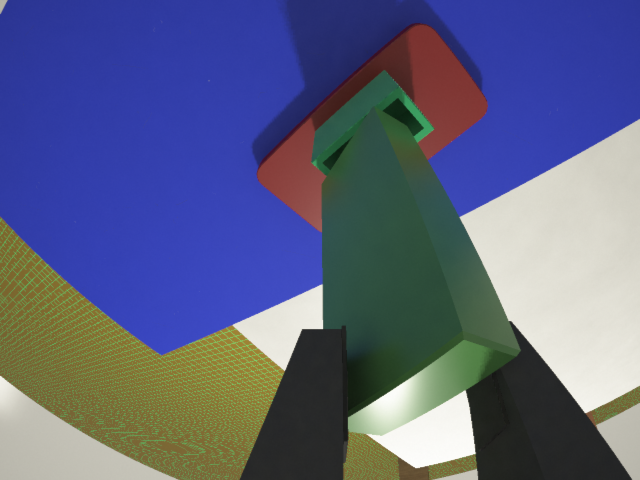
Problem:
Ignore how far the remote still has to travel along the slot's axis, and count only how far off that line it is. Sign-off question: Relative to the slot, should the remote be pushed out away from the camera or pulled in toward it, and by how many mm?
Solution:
In toward the camera, 3 mm
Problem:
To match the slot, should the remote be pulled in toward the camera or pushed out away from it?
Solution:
Pulled in
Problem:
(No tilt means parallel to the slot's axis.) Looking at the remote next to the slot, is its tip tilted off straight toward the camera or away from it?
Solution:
Its tip is tilted off toward the camera.
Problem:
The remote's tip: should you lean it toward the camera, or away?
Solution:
away
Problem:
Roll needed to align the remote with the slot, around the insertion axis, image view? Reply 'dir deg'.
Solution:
cw 16
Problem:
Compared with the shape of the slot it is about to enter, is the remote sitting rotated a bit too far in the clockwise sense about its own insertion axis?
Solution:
No
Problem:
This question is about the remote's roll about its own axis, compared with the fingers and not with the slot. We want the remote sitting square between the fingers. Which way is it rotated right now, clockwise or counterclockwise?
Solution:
Right now it's rotated clockwise, by 31°.
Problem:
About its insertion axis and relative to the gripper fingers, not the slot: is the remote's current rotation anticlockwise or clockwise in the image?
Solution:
clockwise
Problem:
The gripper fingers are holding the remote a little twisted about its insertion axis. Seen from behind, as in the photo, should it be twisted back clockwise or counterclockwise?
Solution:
Counterclockwise
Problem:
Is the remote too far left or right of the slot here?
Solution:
left
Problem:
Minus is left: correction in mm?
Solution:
5 mm
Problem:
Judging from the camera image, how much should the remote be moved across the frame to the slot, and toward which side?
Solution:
5 mm toward the right
